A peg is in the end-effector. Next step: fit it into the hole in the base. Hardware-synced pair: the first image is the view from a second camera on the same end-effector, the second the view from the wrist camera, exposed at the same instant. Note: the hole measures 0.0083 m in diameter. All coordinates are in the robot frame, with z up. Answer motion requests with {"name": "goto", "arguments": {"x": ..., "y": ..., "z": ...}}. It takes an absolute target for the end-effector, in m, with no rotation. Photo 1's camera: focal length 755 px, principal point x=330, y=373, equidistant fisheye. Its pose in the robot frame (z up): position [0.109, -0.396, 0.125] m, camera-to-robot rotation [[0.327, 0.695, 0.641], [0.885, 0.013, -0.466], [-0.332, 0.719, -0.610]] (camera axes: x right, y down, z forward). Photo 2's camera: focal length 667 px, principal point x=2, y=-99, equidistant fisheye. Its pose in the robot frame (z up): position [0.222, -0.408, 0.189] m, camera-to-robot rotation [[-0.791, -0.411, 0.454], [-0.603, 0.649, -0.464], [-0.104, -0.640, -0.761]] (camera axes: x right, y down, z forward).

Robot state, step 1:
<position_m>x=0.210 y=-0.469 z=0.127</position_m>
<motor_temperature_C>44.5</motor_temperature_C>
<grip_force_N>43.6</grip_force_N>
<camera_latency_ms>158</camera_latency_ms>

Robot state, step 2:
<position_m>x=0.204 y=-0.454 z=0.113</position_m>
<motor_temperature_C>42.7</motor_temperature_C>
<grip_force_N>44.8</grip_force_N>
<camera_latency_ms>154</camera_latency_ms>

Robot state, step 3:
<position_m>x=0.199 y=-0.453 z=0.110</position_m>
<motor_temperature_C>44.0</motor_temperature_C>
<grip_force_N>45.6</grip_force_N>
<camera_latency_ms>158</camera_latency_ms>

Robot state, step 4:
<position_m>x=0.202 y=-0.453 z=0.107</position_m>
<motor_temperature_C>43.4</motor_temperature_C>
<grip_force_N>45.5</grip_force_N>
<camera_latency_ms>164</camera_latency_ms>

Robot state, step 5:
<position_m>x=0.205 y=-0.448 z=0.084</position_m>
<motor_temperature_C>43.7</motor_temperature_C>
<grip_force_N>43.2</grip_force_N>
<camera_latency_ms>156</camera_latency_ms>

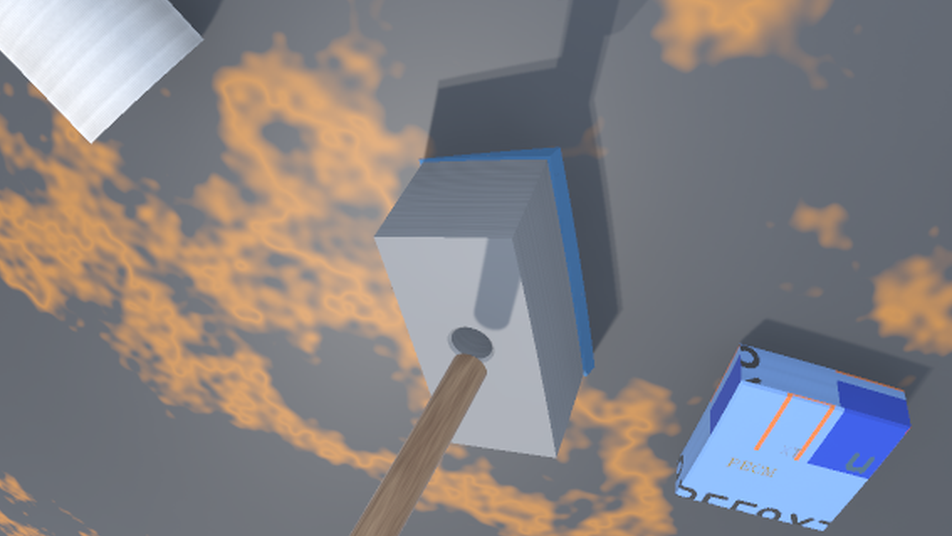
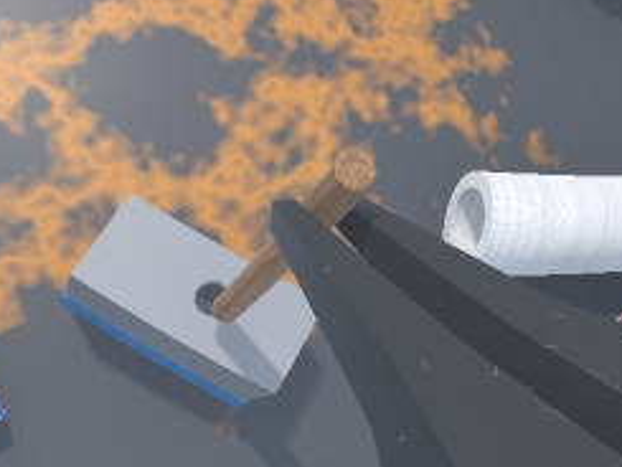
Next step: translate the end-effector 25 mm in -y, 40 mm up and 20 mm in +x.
{"name": "goto", "arguments": {"x": 0.225, "y": -0.473, "z": 0.124}}

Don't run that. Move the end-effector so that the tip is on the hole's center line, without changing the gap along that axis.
{"name": "goto", "arguments": {"x": 0.208, "y": -0.451, "z": 0.084}}
